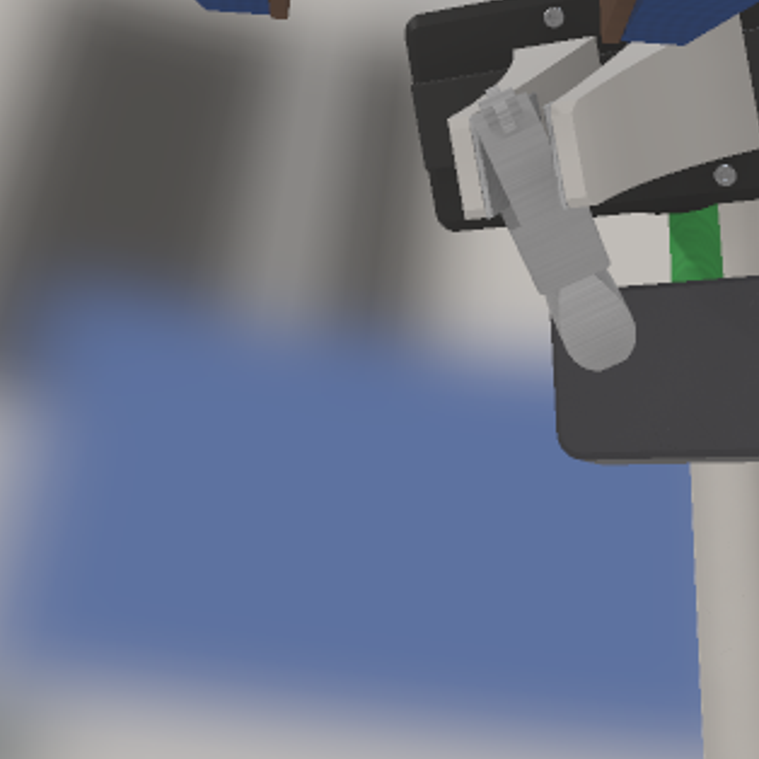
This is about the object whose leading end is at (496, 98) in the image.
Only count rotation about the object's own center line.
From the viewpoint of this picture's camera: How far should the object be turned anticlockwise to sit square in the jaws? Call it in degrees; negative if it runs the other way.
-23.7
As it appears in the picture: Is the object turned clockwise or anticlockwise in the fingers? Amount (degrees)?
anticlockwise, 23.7 degrees
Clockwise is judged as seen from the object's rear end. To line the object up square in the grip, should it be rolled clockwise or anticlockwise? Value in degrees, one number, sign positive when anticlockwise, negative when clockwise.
23.7
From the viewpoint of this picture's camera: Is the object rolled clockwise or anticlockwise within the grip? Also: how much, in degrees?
anticlockwise, 23.7 degrees
